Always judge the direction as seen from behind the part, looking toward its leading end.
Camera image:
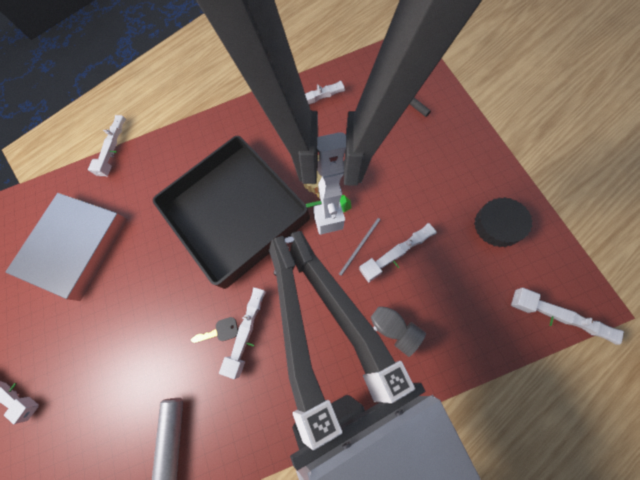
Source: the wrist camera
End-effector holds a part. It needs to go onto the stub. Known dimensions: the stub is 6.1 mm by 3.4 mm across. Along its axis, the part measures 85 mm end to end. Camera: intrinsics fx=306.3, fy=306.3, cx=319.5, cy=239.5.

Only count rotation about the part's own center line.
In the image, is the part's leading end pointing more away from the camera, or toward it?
Away
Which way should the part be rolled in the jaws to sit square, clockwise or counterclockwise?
Clockwise
